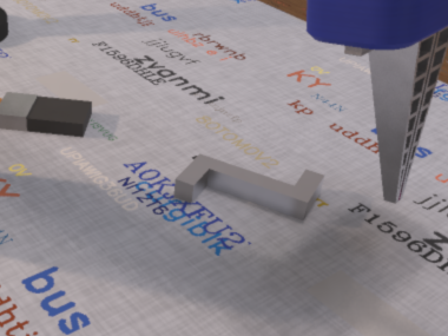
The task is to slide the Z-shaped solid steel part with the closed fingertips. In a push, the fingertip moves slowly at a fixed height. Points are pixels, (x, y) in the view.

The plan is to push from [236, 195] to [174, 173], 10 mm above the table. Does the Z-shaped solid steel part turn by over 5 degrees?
Yes
